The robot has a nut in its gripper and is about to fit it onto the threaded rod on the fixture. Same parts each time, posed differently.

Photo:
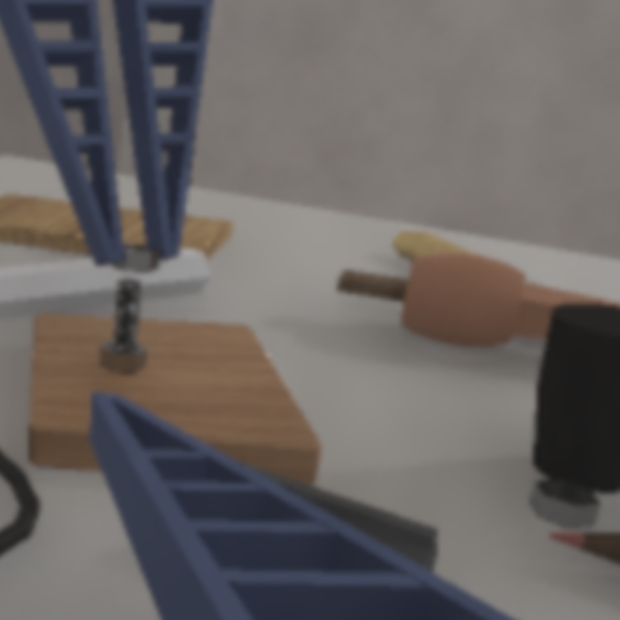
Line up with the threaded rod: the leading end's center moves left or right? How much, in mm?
left, 0.7 mm

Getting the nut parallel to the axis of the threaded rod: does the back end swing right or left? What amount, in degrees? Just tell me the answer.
0.0 deg

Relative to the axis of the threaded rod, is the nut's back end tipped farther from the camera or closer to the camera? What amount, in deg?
farther, 6.0 deg
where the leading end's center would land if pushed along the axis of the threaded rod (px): (133, 278)

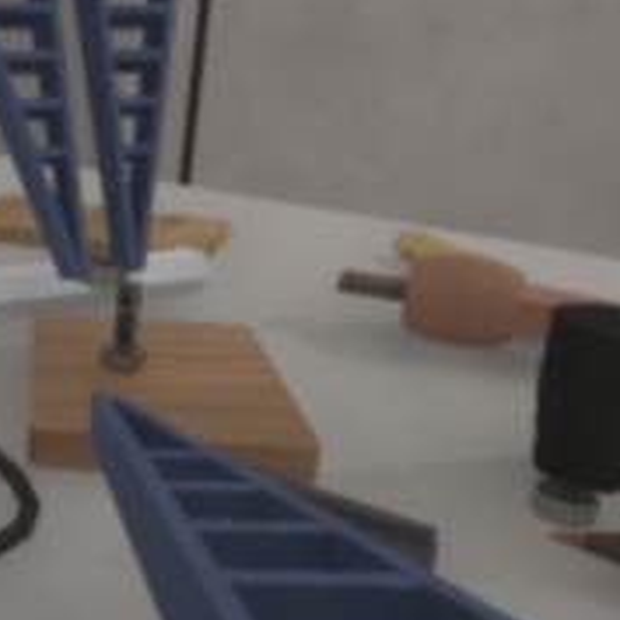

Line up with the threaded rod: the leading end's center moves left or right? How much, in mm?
right, 6.7 mm

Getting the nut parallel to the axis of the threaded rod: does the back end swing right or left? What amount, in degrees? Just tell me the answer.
0.0 deg

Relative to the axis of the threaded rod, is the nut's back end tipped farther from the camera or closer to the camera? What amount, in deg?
0.0 deg
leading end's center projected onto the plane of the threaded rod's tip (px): (100, 284)

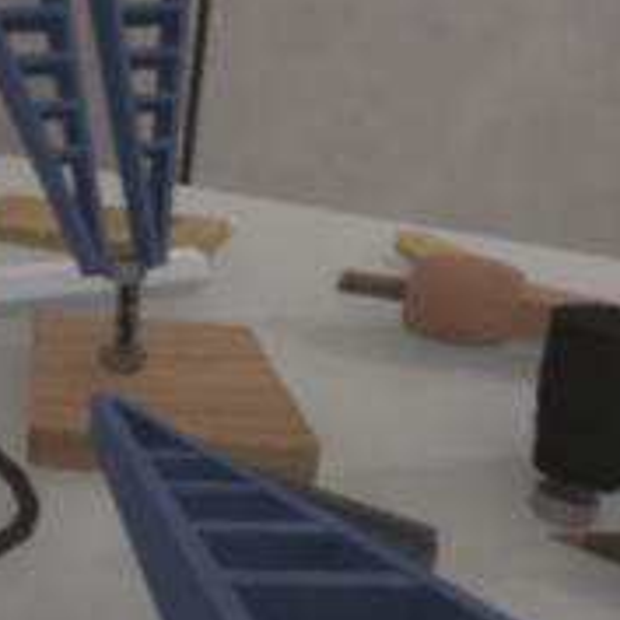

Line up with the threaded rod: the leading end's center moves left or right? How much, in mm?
right, 2.0 mm

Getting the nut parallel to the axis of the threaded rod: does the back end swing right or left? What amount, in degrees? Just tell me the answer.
left, 4.0 deg
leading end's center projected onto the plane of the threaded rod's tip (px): (121, 281)

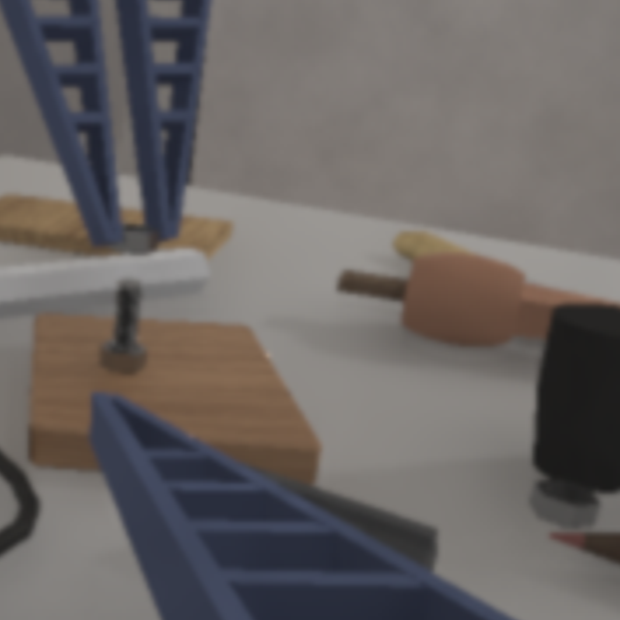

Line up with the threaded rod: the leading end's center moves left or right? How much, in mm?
0.0 mm

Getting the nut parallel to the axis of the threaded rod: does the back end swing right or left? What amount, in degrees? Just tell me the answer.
0.0 deg

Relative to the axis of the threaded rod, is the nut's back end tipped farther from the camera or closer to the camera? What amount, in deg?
0.0 deg
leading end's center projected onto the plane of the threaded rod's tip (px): (130, 281)
